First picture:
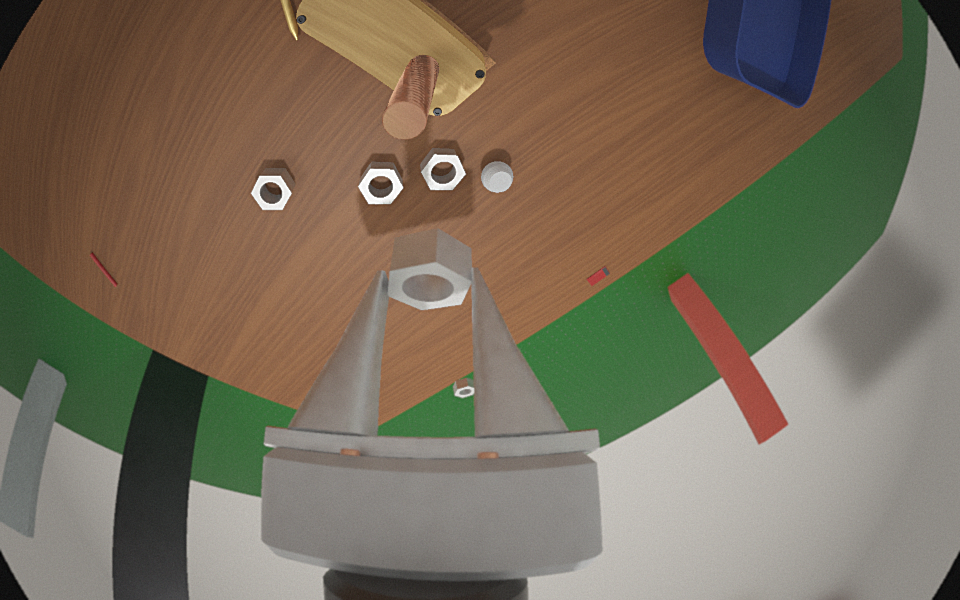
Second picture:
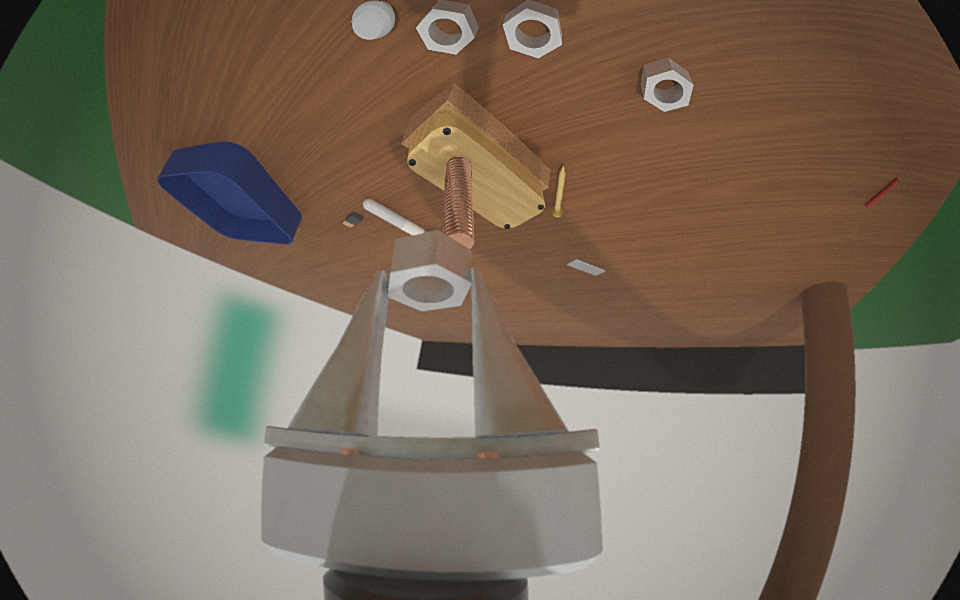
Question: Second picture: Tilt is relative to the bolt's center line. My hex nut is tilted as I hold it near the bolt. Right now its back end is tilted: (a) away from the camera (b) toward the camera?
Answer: b
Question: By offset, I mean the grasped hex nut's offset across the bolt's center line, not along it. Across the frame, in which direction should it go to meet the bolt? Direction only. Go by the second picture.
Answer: right
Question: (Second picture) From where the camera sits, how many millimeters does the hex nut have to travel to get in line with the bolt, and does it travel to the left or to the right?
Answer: 11.2 mm, to the right
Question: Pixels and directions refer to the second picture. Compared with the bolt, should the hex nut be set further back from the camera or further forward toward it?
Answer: Further back
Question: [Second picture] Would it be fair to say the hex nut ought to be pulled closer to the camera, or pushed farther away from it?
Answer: pushed
